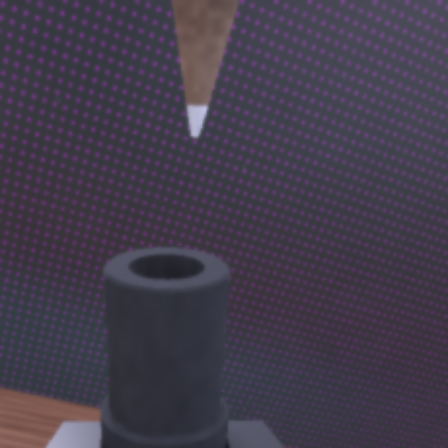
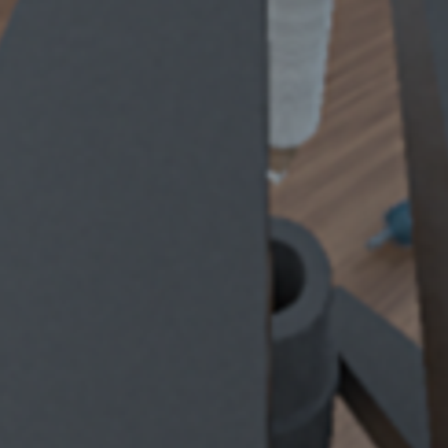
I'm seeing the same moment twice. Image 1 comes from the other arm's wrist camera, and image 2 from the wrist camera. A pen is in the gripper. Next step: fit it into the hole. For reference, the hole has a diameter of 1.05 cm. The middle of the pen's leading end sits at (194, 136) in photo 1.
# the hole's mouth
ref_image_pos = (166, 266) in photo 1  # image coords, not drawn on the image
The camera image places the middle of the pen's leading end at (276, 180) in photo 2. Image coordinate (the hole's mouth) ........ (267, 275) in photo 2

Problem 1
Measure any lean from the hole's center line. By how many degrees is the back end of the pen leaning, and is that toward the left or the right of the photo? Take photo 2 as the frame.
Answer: 2.6°, toward the right.
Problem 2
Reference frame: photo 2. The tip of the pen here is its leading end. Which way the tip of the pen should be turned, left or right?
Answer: It should be turned to the right.
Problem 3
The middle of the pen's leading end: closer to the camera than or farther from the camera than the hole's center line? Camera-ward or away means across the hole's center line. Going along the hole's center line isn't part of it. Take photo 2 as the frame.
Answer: farther
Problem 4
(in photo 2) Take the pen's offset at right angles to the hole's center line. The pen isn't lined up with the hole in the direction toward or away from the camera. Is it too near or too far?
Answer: Too far
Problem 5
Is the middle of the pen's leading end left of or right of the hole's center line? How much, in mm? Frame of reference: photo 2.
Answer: right, 1.2 mm
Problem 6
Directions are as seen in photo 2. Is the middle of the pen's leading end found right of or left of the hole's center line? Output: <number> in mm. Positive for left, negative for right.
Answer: -1.2
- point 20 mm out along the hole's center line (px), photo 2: (266, 191)
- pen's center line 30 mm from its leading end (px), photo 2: (289, 29)
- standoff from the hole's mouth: 15.6 mm
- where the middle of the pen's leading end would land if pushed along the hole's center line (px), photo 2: (276, 245)
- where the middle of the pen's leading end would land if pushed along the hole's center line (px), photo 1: (190, 260)
